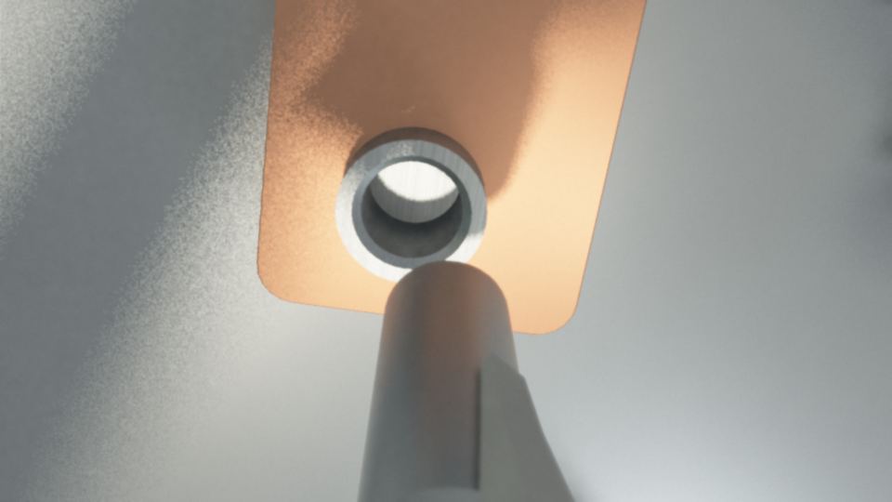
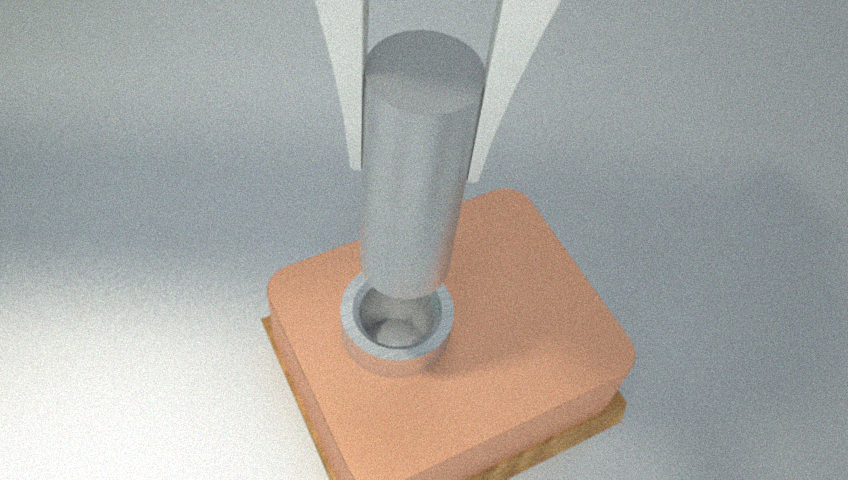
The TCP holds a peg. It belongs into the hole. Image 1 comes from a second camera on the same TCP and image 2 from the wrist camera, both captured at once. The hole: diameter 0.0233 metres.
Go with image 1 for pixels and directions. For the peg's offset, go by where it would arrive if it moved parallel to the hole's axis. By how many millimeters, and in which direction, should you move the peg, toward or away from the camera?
5.3 mm toward the camera
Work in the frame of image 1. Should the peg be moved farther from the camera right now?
No
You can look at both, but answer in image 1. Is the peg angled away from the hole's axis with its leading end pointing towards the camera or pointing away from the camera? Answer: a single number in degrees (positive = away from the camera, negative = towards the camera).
0.0
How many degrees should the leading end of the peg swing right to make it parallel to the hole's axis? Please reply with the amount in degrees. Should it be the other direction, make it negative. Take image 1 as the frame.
0.0
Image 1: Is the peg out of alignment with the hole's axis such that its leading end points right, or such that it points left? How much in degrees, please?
0.0°
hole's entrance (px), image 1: (411, 214)
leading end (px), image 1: (446, 318)
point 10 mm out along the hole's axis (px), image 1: (410, 229)
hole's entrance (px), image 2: (397, 309)
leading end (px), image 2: (405, 260)
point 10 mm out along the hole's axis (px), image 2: (399, 292)
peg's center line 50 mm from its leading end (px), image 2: (419, 124)
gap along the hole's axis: 41.5 mm
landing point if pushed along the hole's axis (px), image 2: (396, 337)
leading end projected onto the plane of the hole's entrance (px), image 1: (445, 237)
